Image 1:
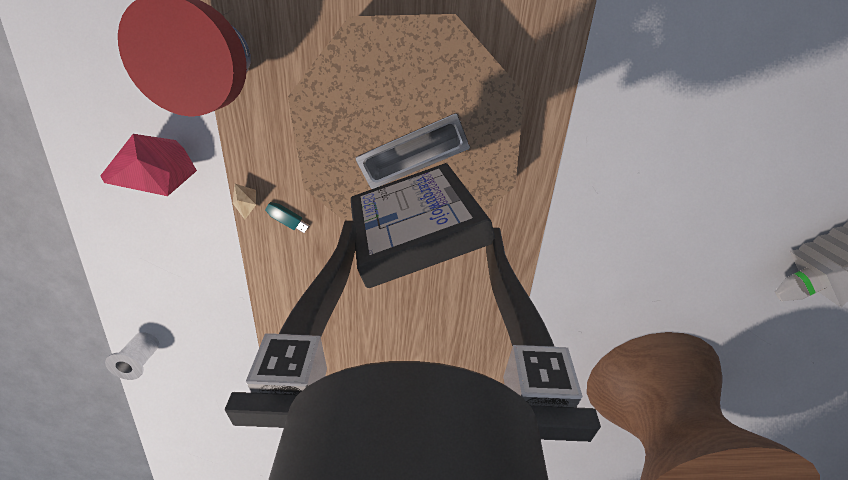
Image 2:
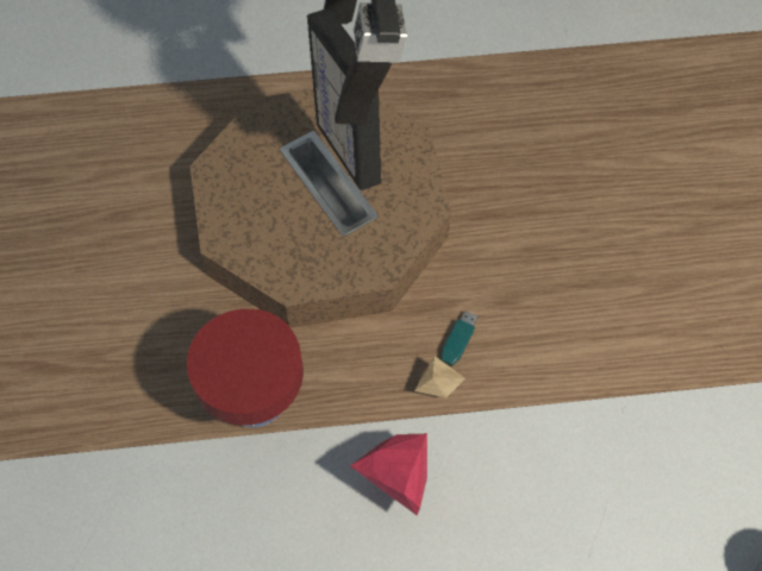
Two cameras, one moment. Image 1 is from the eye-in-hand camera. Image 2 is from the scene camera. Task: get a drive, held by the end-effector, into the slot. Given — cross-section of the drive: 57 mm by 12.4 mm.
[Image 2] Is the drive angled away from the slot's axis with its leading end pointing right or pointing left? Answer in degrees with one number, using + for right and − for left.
0

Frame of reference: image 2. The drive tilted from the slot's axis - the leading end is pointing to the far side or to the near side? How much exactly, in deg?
12° to the near side

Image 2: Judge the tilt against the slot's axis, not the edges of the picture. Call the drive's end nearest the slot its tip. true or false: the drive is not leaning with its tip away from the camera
true

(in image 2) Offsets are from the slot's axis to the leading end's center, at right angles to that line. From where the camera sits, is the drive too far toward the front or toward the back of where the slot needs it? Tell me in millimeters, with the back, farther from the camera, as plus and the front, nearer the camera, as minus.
-3.4 mm

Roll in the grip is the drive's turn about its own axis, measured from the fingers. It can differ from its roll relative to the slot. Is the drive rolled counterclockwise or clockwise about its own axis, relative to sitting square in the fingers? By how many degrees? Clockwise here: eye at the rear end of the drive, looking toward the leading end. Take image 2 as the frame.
19° counterclockwise

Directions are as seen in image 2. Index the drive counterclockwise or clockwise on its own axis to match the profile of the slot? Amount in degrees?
7° counterclockwise
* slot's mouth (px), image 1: (412,153)
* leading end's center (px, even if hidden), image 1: (402,189)
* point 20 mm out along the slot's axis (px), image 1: (410,163)
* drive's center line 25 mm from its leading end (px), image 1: (409,207)
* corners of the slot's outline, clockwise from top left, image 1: (363,161), (452,122), (461,145), (374,182)
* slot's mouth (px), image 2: (328,181)
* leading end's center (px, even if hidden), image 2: (348,153)
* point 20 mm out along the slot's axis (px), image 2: (326,160)
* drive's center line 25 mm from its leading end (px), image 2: (345,116)
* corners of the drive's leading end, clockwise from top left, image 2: (316,124), (335,118), (381,183), (361,190)
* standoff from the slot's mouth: 30.4 mm
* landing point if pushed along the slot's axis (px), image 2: (349,185)
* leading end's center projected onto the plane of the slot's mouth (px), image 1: (405,171)

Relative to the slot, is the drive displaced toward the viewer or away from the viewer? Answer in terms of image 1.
Away from the viewer
